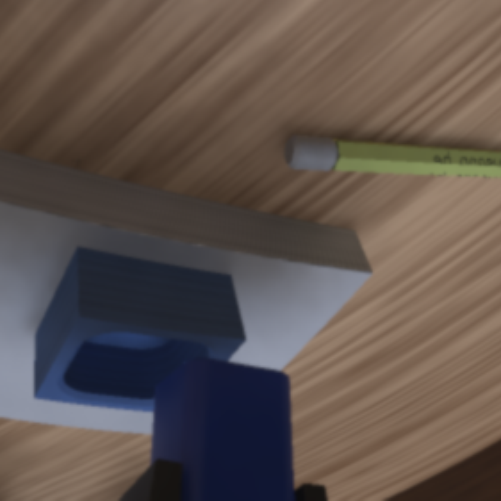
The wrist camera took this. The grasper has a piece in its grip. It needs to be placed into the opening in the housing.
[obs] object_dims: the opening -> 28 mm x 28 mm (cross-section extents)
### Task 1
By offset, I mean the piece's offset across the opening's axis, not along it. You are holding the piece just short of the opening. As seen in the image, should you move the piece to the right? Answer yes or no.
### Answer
No
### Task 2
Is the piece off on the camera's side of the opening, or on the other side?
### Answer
the camera's side
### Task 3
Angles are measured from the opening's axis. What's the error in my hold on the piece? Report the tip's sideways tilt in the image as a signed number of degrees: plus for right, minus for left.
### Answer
11°
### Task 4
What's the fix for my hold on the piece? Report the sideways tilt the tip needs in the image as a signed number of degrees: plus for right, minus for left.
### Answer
-11°
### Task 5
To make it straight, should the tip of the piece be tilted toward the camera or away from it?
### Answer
The tip should be tilted 7° away from the camera.
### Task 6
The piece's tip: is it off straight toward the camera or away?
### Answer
Toward, by 7°.
